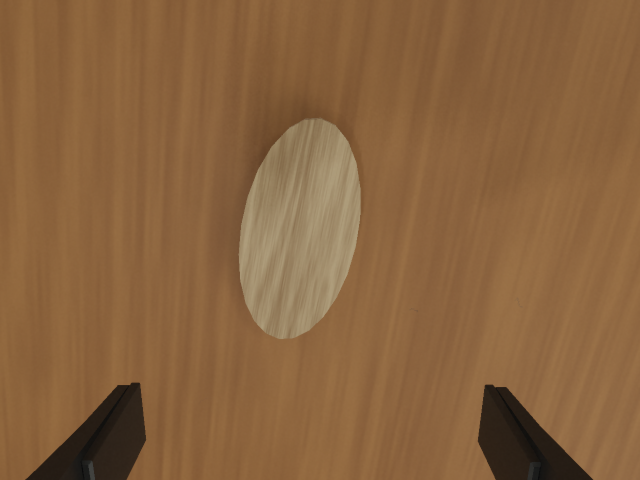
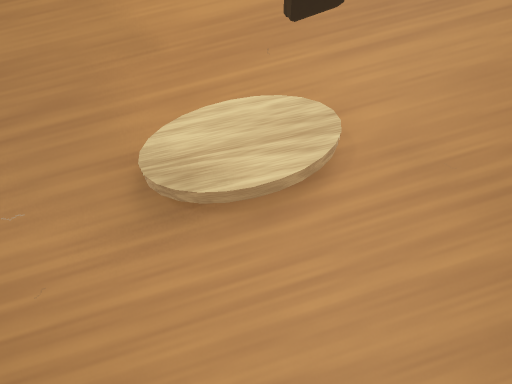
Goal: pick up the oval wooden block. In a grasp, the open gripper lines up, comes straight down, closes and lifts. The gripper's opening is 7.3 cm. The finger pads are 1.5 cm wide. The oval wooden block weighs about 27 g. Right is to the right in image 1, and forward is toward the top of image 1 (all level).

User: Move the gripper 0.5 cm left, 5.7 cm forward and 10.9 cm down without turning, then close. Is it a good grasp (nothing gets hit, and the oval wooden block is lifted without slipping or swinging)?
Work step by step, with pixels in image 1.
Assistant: Open fingertips: [209, 118] and [392, 120]
Their height above the table: 0.8 cm
Way in: clear.
The fingers overlap it by 0.4 cm from their tips.
They only catch its edge, so the first finger pushes it aside.
Answer: No.
